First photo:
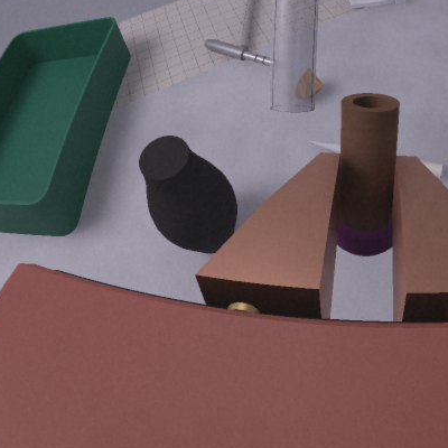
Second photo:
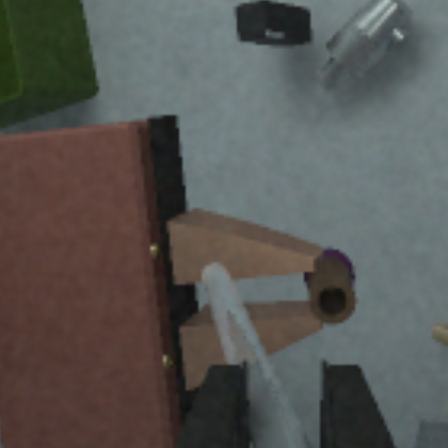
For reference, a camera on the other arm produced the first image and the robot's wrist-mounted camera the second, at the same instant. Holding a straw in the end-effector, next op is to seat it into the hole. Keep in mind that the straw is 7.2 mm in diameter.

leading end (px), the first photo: x=292, y=108
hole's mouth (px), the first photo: x=370, y=101
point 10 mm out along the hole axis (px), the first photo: x=372, y=59
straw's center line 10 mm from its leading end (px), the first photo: x=293, y=45
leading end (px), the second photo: x=215, y=276
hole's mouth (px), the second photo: x=332, y=301
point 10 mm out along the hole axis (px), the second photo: x=333, y=310
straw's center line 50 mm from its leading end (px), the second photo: x=232, y=322
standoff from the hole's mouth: 0.90 cm
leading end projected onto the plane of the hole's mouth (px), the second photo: x=218, y=269
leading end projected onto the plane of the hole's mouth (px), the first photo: x=293, y=159
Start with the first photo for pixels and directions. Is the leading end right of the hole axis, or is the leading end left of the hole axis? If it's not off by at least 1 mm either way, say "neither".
left
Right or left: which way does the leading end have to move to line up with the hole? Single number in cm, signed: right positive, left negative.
1.47
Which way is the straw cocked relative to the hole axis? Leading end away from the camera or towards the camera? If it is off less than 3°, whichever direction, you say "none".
towards
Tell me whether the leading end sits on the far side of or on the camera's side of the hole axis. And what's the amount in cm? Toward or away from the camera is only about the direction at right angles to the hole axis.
camera's side, 3.03 cm
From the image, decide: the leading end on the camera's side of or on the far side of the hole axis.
camera's side
